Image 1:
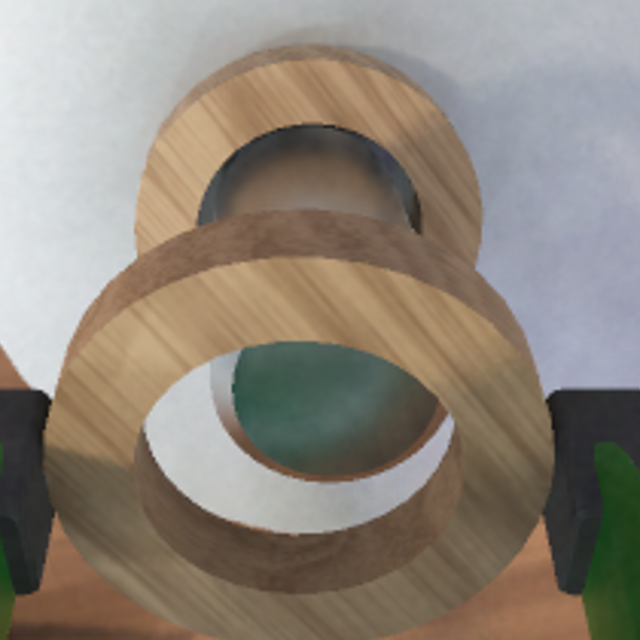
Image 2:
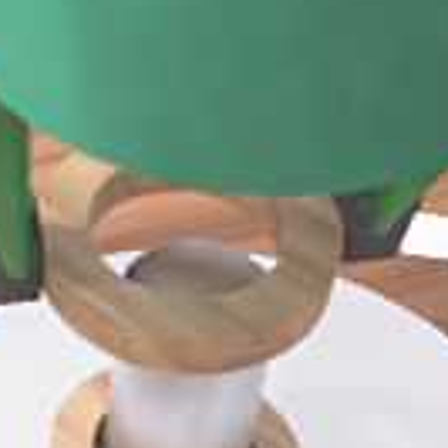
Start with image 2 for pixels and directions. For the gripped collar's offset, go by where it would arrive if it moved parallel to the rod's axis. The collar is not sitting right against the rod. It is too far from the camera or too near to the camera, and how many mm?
Too near to the camera, by 1.5 mm.

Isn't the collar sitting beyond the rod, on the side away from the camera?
No

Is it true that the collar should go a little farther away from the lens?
Yes

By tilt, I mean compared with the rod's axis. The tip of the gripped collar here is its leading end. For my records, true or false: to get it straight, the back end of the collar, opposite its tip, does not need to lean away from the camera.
False

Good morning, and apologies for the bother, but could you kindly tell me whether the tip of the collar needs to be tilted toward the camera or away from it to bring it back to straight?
Toward

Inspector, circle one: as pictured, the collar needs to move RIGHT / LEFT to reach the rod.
Right

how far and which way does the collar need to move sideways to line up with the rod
3.5 mm right
